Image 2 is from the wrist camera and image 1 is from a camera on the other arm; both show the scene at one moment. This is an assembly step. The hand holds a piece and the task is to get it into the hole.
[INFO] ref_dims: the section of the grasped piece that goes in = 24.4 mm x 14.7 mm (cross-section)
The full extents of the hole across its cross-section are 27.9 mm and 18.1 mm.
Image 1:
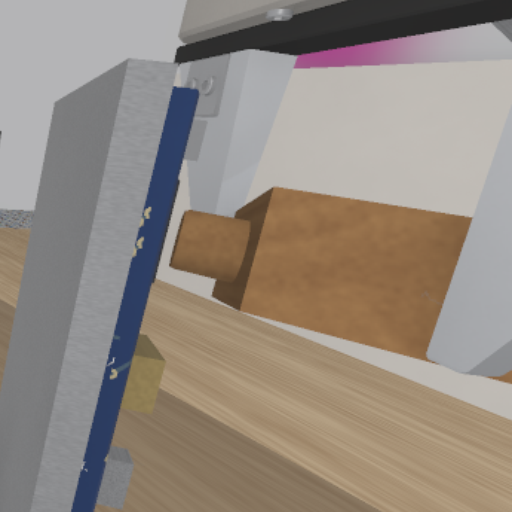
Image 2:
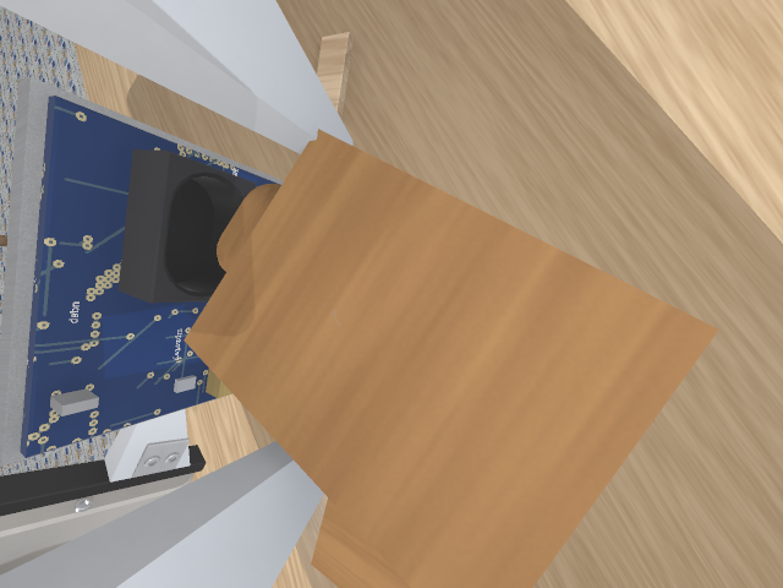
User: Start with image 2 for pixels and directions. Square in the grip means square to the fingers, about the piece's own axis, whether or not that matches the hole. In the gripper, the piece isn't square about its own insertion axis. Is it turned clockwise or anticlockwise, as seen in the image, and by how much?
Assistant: clockwise, 12°
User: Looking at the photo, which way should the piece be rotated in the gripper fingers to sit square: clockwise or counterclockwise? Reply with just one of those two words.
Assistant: counterclockwise
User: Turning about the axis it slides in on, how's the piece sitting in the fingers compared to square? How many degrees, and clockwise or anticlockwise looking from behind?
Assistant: 12 degrees clockwise
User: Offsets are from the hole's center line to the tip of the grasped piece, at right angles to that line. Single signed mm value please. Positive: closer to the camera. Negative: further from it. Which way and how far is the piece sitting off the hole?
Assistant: -4
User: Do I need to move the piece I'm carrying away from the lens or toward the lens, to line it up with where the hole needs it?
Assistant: I need to move it toward the lens.
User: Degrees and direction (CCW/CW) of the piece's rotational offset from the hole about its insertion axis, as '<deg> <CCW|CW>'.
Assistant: 12 CW
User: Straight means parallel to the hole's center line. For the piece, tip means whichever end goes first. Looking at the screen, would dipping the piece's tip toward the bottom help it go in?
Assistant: Yes
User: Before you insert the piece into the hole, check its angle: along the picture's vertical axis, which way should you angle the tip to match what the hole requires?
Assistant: Down
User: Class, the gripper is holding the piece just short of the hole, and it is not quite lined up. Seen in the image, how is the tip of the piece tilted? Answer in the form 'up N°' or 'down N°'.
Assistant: up 20°
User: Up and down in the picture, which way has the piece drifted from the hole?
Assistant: Up
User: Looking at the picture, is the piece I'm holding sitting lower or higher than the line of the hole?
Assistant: higher
